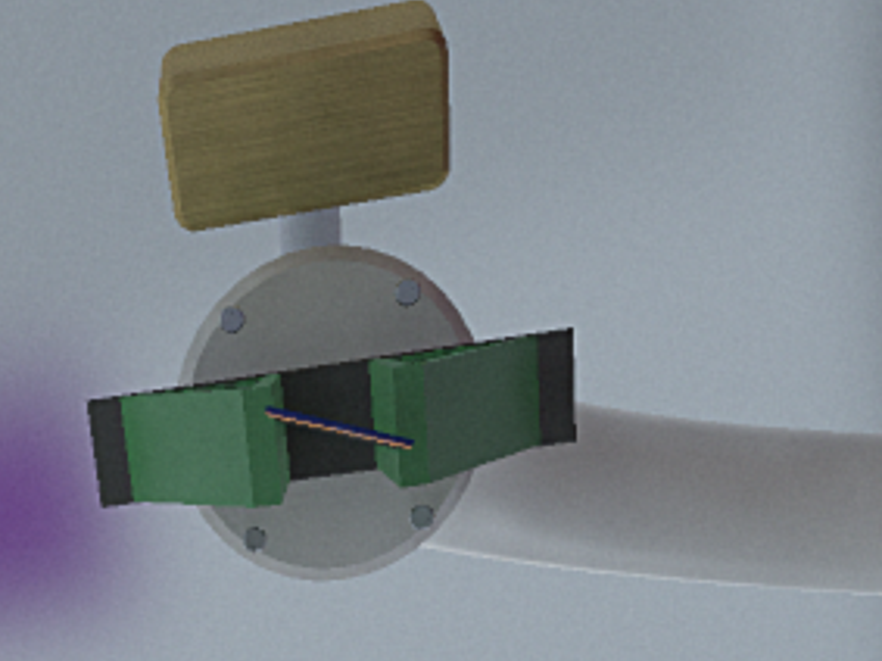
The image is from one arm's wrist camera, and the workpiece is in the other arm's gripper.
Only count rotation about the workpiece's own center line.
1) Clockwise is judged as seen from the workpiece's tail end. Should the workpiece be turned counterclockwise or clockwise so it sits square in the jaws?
clockwise
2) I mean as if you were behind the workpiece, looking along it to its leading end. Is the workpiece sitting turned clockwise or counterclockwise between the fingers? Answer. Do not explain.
counterclockwise
